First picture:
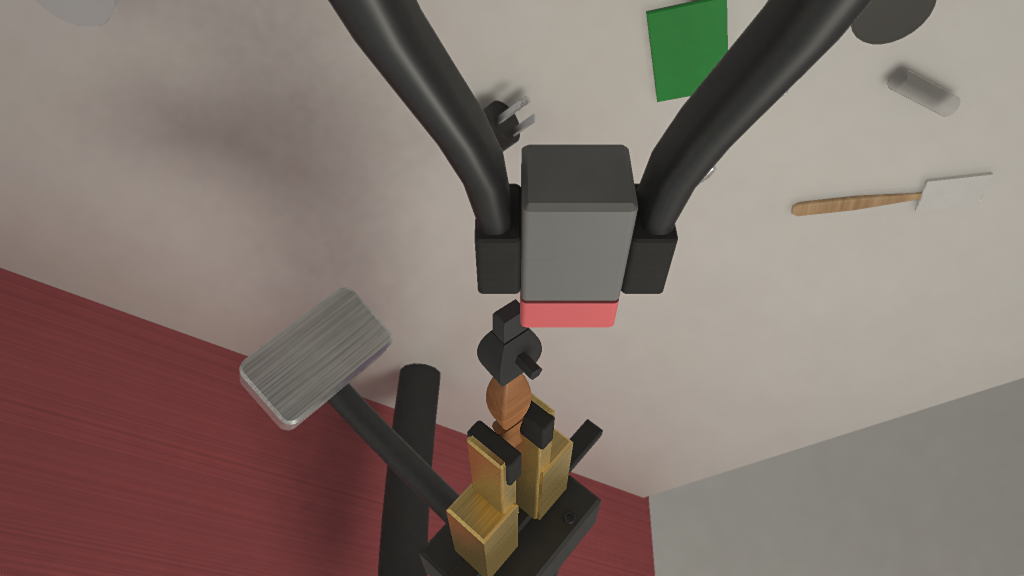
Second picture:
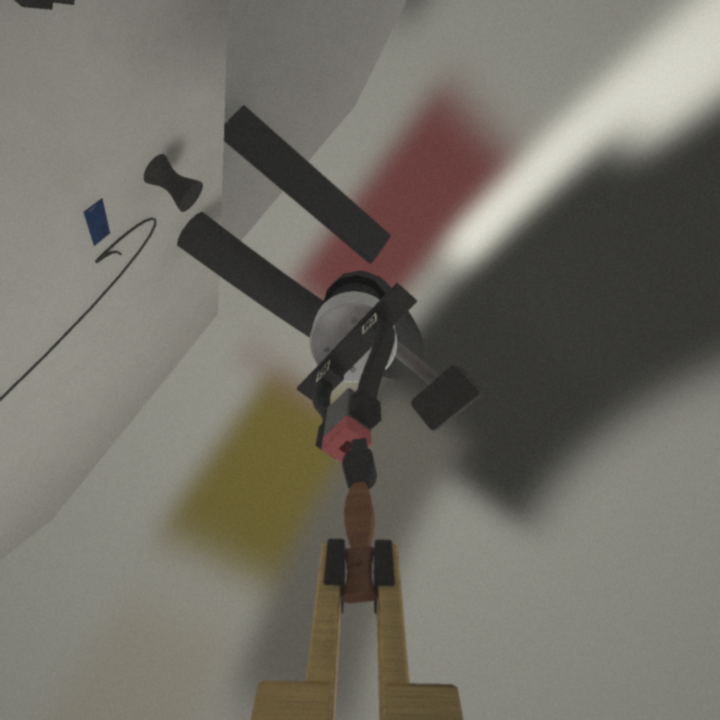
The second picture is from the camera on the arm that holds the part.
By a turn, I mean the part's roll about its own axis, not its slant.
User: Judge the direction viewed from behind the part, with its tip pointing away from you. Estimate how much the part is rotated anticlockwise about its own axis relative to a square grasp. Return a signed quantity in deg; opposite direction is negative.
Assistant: 11
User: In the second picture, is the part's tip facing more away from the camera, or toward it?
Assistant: away
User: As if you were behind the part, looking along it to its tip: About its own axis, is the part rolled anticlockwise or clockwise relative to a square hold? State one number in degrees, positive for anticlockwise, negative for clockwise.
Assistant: 11
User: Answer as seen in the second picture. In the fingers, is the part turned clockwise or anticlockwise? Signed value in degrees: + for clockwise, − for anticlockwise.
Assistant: -11
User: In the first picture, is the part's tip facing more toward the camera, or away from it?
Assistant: toward
